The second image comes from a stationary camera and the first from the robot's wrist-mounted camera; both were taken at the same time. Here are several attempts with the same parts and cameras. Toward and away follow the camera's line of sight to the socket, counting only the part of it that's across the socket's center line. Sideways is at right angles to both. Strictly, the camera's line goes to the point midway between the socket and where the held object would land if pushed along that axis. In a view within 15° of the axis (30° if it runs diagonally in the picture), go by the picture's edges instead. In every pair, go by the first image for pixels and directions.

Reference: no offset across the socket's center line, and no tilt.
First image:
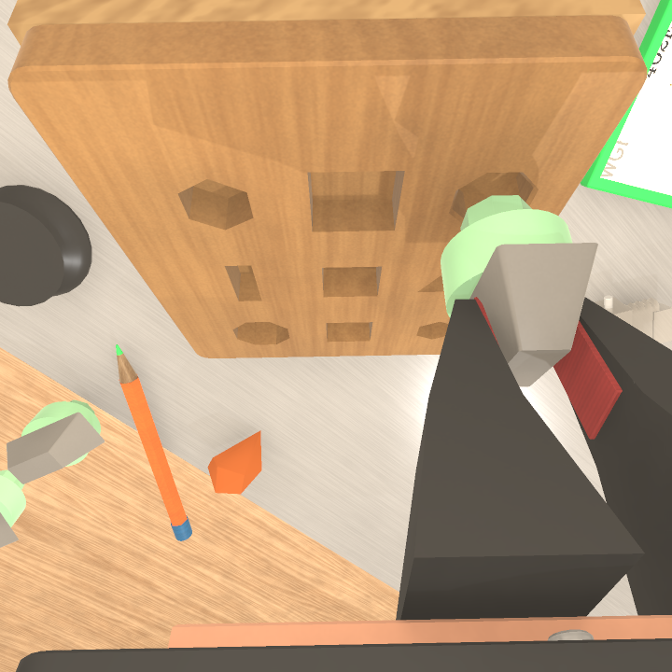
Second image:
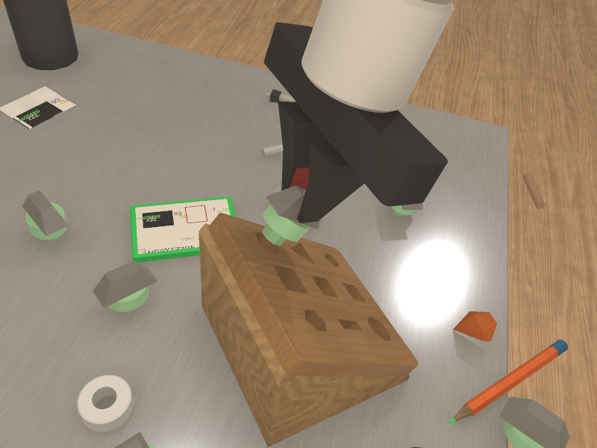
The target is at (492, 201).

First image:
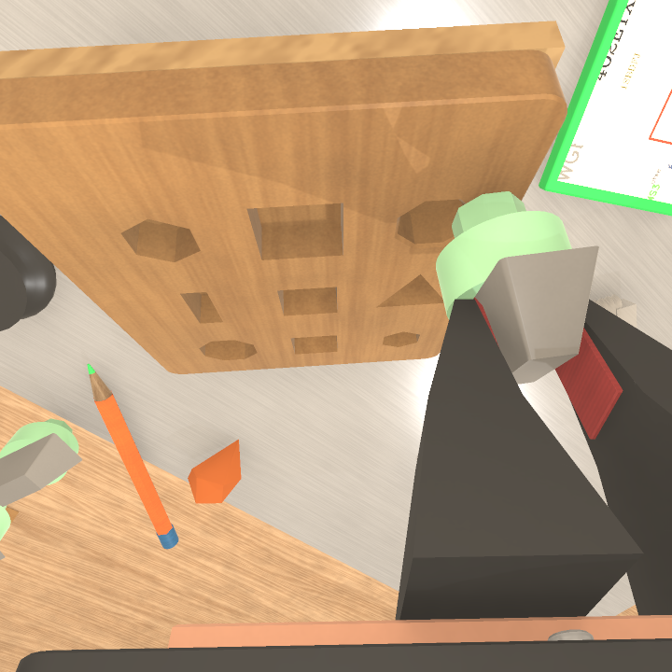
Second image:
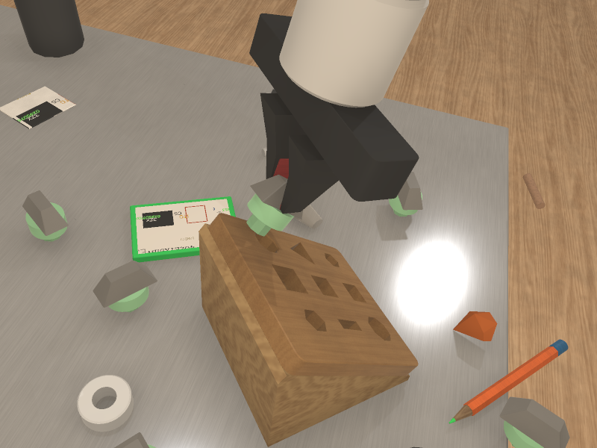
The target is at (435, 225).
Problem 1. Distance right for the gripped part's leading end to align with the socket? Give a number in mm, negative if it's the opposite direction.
-13

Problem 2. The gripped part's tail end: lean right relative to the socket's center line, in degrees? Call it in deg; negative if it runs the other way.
3

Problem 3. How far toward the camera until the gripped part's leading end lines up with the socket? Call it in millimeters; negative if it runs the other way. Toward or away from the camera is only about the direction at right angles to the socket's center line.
-2

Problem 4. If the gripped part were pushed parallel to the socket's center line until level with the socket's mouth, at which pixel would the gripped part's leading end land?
(485, 209)

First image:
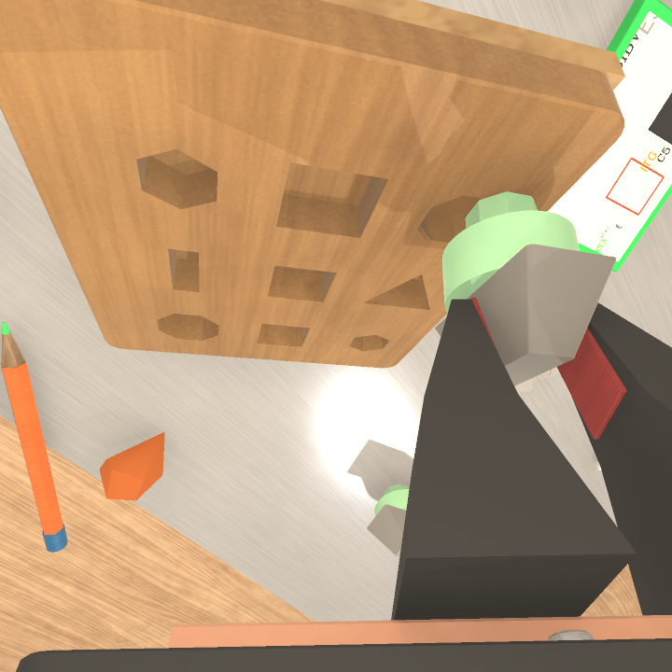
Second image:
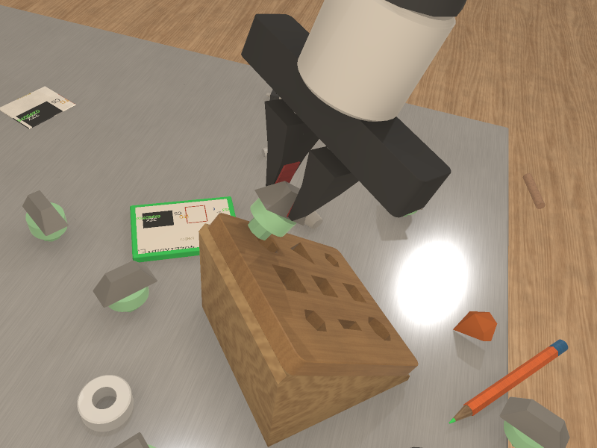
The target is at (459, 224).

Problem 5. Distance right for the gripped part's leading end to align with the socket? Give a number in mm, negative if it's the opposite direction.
-11

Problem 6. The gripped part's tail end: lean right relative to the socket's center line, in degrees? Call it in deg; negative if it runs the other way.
-4

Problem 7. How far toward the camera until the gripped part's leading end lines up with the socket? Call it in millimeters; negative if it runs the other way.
-3

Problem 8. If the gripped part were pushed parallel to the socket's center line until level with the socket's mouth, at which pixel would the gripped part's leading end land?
(500, 207)

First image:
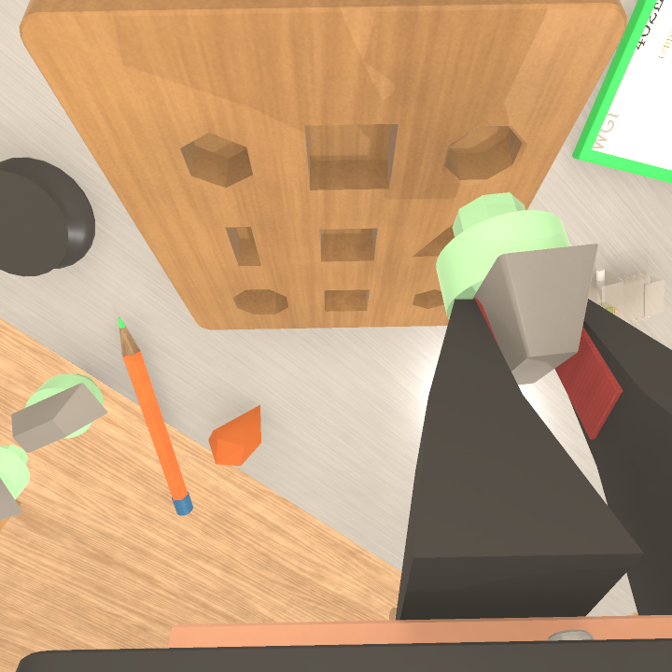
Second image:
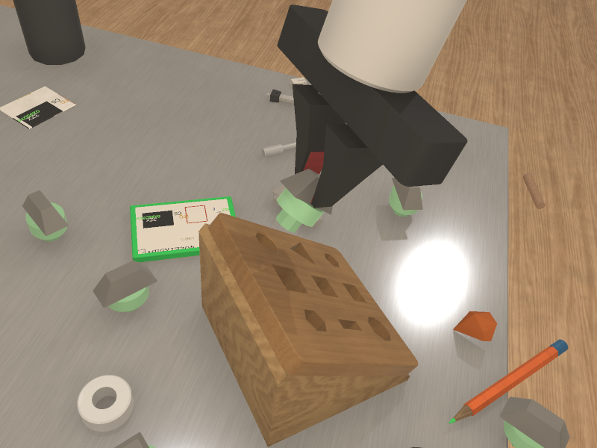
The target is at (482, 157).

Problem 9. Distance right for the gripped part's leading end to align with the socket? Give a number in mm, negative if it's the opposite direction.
2

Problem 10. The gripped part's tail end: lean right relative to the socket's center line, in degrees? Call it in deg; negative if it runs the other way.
4

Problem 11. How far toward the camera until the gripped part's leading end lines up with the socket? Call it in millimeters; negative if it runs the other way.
-1

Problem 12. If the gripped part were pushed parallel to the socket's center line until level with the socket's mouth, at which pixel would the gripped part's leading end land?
(476, 156)

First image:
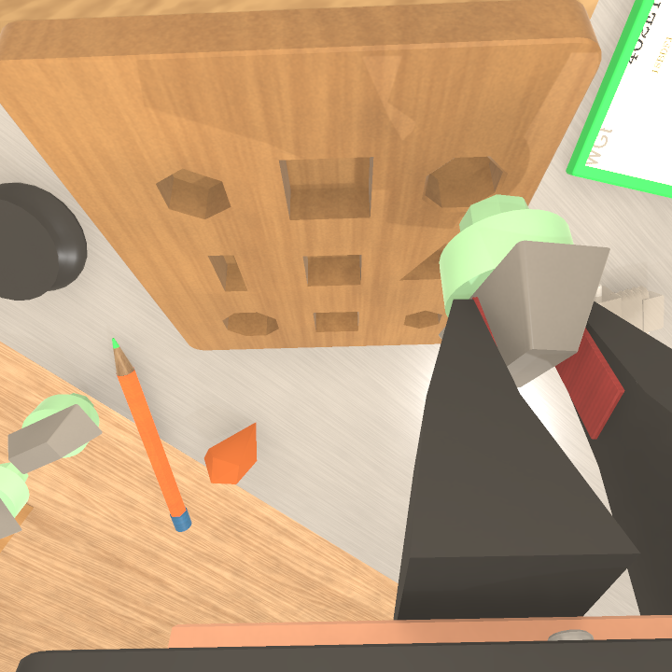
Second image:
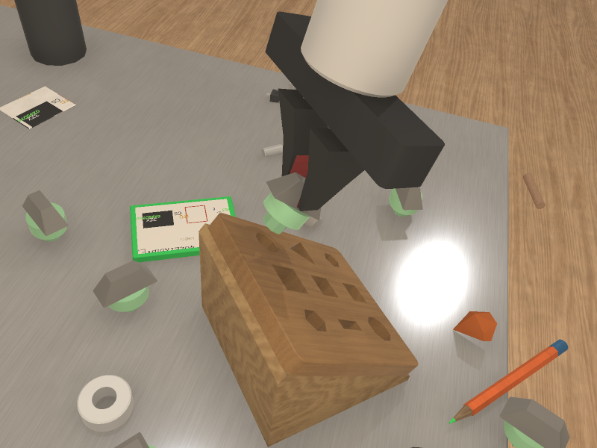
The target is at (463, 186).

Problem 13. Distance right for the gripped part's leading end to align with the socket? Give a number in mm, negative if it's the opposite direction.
-7

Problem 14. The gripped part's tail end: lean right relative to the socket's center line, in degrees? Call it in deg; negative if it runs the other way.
0

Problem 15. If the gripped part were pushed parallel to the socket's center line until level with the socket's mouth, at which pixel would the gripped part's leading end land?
(488, 186)

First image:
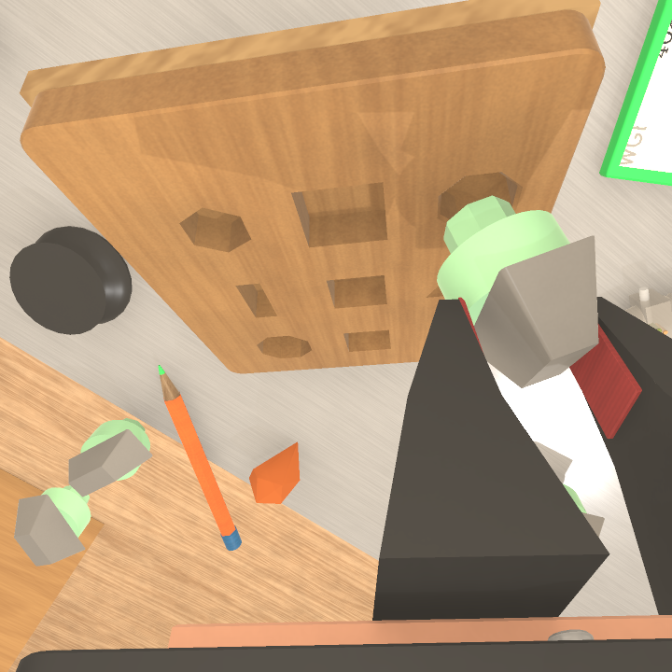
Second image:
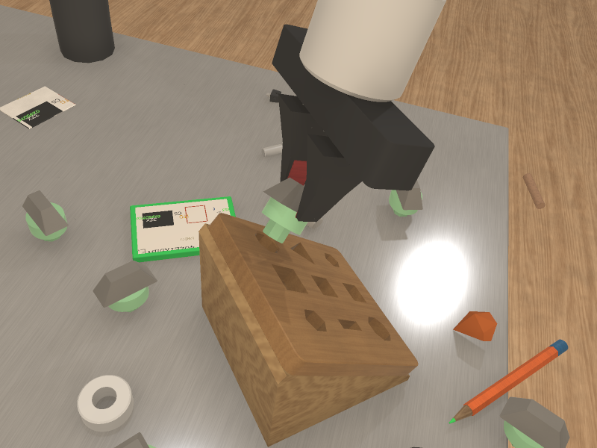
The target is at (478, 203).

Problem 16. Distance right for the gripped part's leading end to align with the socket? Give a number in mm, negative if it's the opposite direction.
2

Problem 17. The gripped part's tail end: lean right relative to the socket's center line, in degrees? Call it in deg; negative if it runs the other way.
16

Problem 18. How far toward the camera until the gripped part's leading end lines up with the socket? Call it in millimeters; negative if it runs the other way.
-2

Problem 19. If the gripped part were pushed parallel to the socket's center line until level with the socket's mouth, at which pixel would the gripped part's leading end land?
(470, 199)
